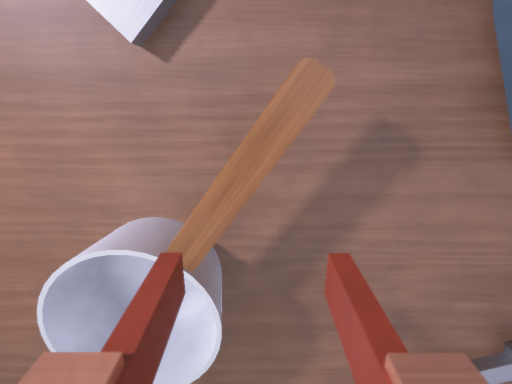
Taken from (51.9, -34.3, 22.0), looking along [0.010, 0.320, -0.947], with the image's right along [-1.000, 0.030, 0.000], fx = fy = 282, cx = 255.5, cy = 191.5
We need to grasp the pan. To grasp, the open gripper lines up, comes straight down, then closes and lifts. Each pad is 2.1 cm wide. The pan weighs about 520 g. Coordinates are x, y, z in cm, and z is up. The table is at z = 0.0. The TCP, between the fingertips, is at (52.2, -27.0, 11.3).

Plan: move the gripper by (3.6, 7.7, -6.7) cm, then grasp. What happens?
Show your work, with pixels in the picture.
Open fingertips: (169, 307) and (251, 307)
Their height above the table: 4.6 cm
Way in: clear.
The fingers overlap it by 2.1 cm from their tips.
Width at the pads: 0.6 cm
Once gripped, the pads press on it head-on.
Weight: about 520 g
Center of mass: (157, 283), 5.4 cm horizontally from the middle of where it's gripped
The pads can hold that.
Answer: It's held firmly, and lifts cleanly.
